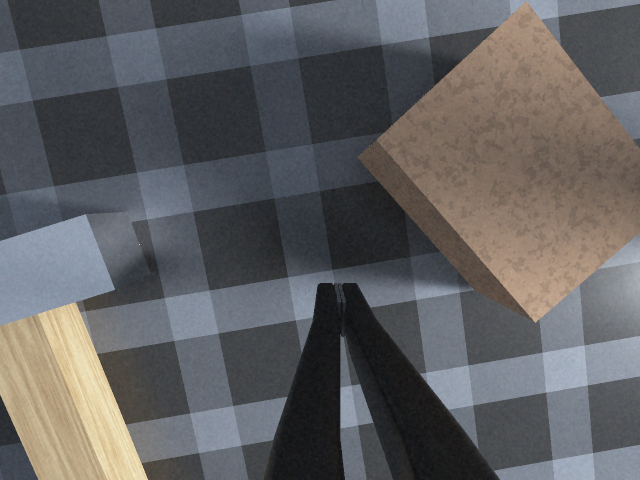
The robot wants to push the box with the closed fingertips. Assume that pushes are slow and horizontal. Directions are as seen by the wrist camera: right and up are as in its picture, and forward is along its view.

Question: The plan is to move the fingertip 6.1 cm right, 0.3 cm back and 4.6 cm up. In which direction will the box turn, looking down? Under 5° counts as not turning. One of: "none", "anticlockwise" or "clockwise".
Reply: none

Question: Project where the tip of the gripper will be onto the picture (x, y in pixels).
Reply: (518, 165)

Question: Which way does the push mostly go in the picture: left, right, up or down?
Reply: right
